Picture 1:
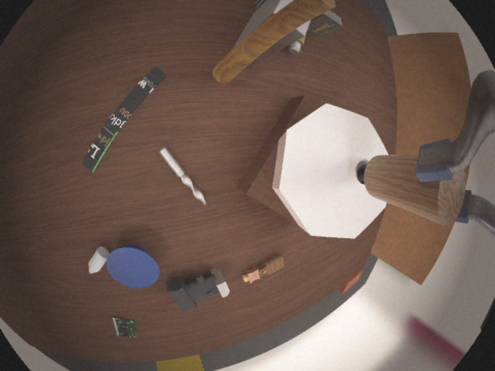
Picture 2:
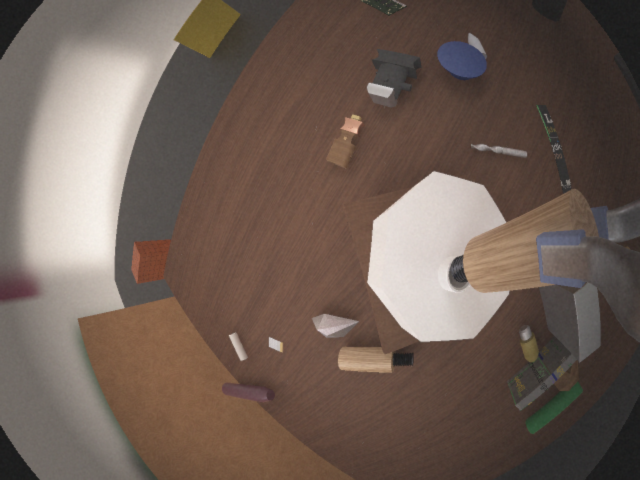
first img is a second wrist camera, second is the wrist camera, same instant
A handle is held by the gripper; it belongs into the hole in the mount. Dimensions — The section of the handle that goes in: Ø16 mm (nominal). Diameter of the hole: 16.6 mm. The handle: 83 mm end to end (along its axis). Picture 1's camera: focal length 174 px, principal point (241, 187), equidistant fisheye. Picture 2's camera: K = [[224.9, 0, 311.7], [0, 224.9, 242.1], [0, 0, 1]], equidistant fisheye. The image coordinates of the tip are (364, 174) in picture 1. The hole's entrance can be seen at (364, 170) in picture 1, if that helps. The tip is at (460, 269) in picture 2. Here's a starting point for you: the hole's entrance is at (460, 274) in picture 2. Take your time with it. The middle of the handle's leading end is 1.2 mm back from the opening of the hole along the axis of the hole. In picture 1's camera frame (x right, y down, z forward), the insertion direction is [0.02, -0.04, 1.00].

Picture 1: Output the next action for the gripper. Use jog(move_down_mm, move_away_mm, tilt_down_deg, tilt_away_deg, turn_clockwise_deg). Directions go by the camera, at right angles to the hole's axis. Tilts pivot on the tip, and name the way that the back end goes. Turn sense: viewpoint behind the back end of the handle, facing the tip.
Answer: jog(-2.8, 1.6, -5, 7, 0)
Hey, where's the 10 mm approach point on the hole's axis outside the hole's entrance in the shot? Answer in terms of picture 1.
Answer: (372, 170)
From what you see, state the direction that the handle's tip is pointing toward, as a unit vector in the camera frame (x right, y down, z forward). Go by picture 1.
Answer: [0.14, -0.14, 0.98]
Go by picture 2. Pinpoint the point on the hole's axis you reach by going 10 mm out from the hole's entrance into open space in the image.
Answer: (470, 275)
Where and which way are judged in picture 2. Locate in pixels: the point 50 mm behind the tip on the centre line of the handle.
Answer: (523, 253)
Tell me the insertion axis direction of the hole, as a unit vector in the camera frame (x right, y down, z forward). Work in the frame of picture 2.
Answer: [0.01, 0.08, 1.00]
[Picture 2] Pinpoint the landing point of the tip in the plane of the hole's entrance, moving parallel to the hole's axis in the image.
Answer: (459, 269)
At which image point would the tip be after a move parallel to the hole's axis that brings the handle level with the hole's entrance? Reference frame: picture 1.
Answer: (363, 174)
